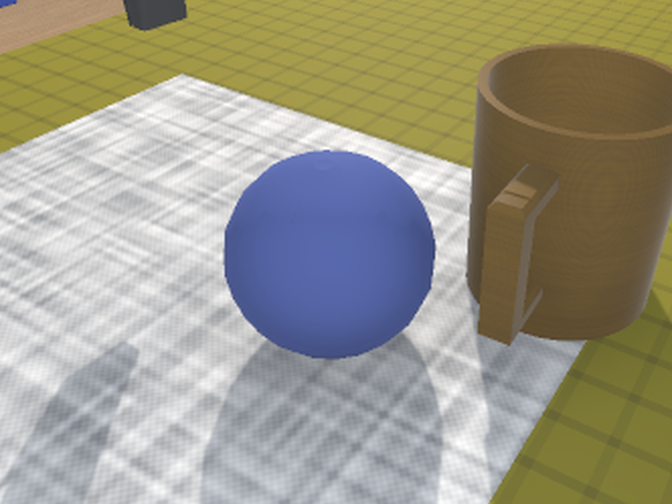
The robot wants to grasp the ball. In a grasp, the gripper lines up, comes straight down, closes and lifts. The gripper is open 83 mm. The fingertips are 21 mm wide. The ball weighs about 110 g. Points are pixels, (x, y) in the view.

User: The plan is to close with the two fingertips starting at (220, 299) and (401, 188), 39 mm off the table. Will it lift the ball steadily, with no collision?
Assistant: Yes.
